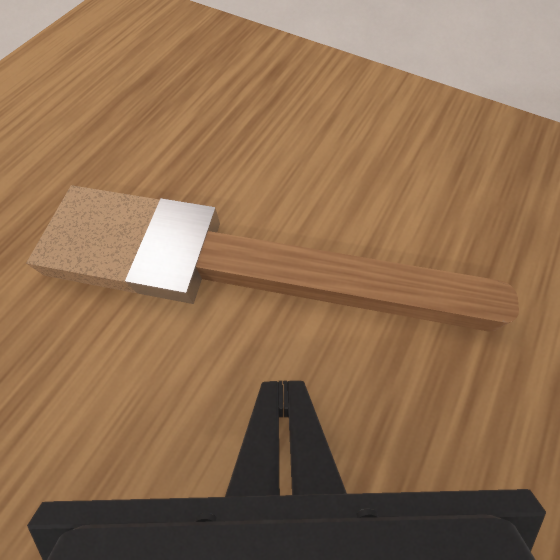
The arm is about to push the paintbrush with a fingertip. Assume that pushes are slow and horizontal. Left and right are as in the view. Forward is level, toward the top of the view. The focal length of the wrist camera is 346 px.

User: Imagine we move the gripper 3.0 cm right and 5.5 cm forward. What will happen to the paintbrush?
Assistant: It slides, and turns counterclockwise by about 15° (seen from above).

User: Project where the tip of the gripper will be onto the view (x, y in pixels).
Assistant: (350, 255)

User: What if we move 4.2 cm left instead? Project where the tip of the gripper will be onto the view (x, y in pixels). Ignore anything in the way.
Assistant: (171, 384)

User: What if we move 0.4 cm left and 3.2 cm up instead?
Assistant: (268, 368)
